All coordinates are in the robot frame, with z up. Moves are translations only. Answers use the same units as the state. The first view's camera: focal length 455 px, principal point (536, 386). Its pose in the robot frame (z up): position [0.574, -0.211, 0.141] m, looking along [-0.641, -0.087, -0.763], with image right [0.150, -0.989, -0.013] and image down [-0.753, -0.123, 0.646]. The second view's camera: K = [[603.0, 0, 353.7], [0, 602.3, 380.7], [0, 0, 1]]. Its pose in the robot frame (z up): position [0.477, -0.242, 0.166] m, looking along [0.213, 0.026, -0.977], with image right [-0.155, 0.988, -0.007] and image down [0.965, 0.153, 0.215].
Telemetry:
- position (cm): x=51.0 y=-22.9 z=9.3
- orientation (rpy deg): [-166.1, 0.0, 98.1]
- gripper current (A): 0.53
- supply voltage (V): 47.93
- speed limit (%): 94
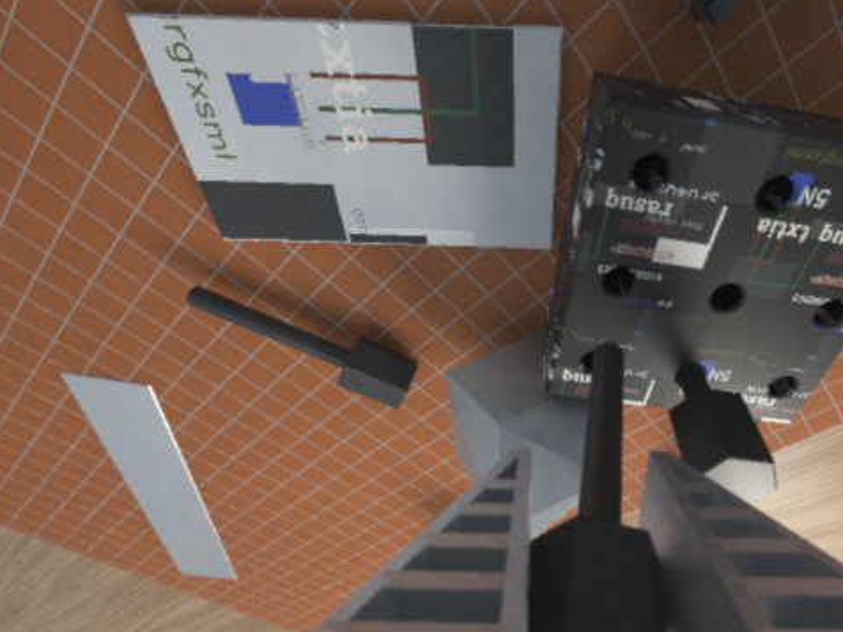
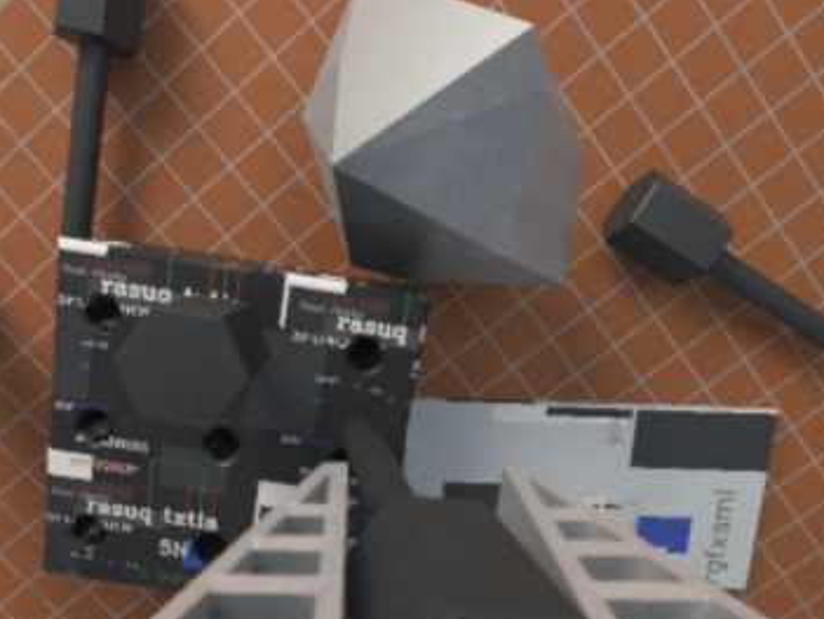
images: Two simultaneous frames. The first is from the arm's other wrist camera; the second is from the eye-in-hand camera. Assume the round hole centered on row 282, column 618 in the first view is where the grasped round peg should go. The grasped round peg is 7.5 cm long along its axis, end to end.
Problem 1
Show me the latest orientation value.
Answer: [-166.1, 0.0, 98.1]
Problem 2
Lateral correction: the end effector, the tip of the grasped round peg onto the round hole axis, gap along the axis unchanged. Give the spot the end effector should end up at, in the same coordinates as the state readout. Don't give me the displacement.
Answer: x=52.2 y=-23.0 z=9.3
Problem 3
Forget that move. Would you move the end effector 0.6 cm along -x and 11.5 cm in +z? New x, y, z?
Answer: x=50.4 y=-22.9 z=20.8
